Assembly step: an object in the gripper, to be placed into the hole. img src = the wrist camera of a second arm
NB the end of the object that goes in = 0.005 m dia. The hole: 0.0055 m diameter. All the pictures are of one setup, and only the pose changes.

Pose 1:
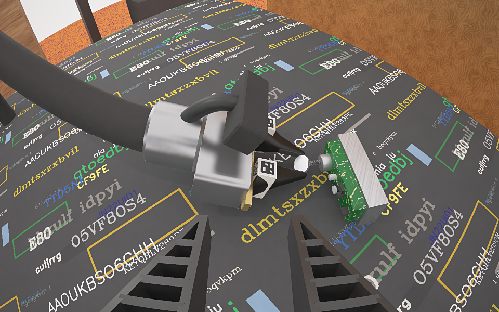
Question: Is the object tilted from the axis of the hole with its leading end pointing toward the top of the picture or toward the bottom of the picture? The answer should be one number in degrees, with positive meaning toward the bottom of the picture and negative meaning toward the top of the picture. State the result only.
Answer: 3
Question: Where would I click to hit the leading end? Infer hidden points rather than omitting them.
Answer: [319, 162]
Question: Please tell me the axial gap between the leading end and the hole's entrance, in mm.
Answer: 1.1 mm

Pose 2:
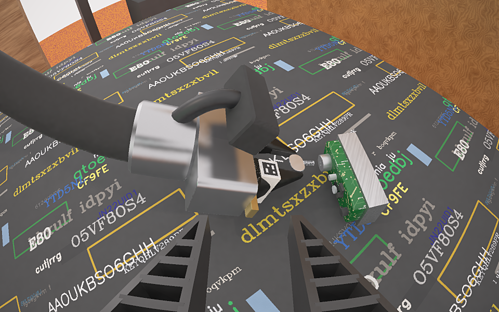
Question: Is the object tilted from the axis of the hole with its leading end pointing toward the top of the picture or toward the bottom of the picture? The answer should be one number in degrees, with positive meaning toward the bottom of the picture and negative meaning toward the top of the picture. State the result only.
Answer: 7
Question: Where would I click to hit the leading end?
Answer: [313, 163]
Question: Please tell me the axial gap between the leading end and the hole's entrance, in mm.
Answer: 6.9 mm
